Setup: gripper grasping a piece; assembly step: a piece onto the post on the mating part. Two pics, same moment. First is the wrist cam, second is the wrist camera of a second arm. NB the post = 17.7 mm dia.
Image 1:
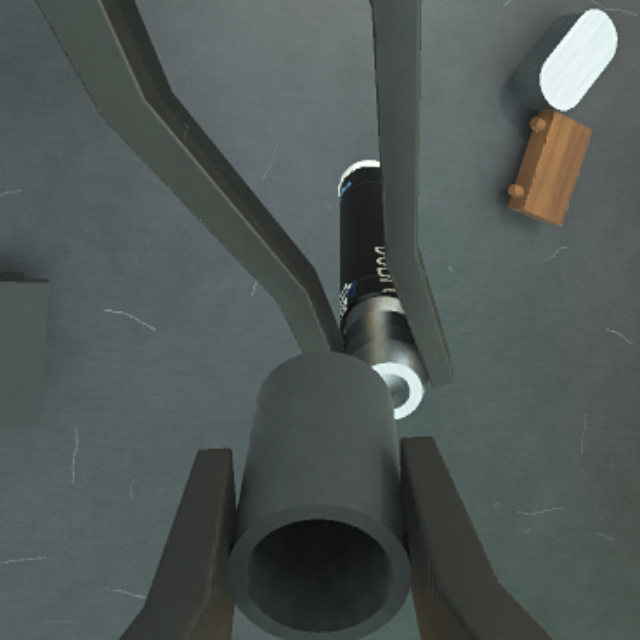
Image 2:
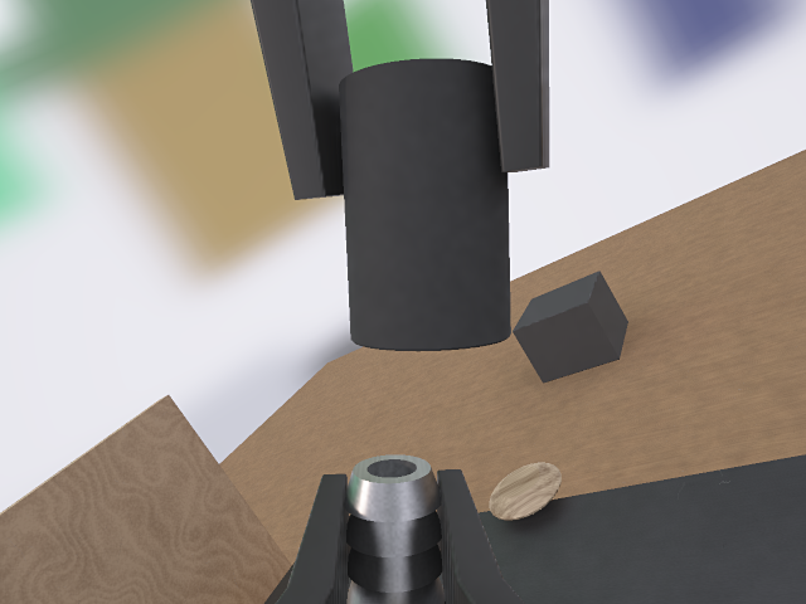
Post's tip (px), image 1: (388, 392)
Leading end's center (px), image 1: (324, 410)
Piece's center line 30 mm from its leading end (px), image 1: (320, 549)
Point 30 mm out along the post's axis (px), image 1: (398, 499)
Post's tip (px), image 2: (391, 468)
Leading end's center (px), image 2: (430, 336)
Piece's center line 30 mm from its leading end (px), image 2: (423, 120)
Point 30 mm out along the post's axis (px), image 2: (386, 299)
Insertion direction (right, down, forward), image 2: [0.03, 1.00, 0.07]
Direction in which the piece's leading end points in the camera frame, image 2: [0.04, 0.99, 0.10]
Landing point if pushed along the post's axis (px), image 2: (434, 512)
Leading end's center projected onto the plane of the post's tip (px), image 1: (327, 328)
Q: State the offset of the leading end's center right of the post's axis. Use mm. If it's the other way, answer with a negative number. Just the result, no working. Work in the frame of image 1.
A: -11.6
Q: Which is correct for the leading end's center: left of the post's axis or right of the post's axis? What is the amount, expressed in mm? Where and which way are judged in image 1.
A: Left, 11.6 mm
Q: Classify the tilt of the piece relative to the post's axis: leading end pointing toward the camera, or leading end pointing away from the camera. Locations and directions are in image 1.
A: Away
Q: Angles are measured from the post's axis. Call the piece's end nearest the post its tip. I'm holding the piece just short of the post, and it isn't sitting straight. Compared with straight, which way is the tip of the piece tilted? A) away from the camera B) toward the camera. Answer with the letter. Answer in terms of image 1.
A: A
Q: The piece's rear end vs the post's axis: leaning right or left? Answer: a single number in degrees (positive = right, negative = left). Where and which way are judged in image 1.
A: 0
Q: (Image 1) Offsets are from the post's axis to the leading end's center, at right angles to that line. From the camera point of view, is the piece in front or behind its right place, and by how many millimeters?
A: In front, 15.2 mm
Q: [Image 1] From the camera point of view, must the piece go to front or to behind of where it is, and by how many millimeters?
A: To behind, 15.2 mm
